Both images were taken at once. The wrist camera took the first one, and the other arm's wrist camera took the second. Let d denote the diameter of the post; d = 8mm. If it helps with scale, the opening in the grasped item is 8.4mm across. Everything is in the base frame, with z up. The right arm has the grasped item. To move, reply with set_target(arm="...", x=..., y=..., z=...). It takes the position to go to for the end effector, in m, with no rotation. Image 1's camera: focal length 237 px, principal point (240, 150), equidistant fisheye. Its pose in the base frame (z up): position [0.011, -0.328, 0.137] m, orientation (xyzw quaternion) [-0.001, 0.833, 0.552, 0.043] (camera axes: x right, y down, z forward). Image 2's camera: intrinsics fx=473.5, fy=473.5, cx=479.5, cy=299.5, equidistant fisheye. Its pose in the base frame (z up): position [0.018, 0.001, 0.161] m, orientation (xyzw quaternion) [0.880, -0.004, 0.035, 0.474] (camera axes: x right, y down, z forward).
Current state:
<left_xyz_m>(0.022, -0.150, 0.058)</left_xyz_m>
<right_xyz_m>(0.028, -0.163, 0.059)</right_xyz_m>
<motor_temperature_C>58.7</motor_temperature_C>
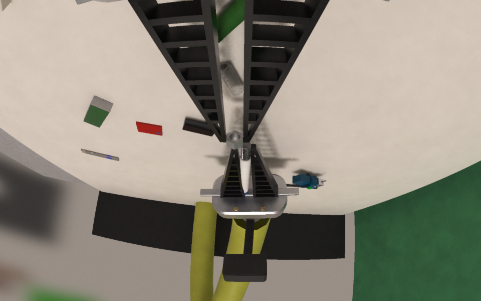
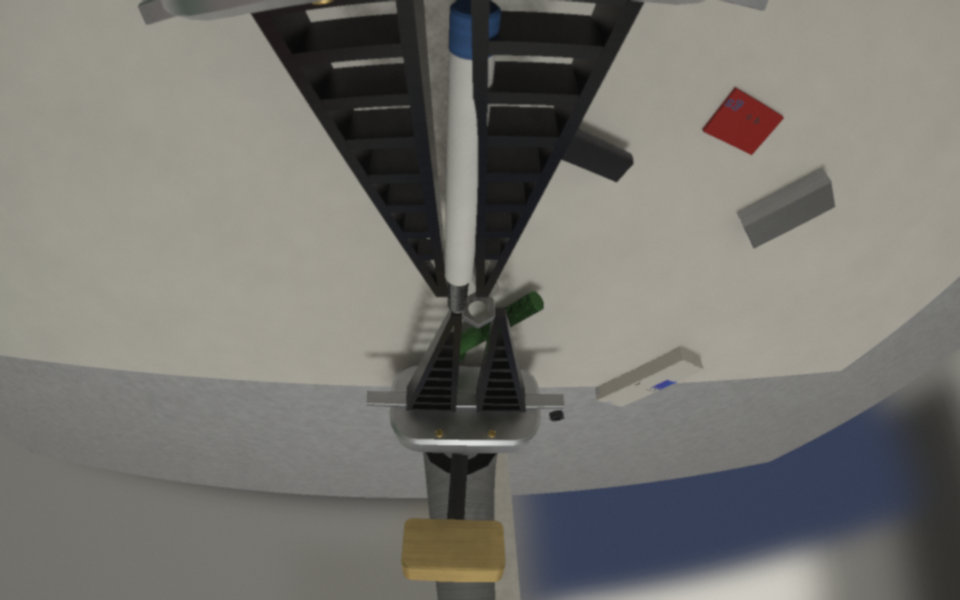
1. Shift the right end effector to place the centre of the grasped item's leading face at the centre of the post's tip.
set_target(arm="right", x=0.019, y=-0.161, z=0.059)
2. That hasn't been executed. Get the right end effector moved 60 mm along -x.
set_target(arm="right", x=-0.032, y=-0.163, z=0.059)
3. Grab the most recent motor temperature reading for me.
58.7 C
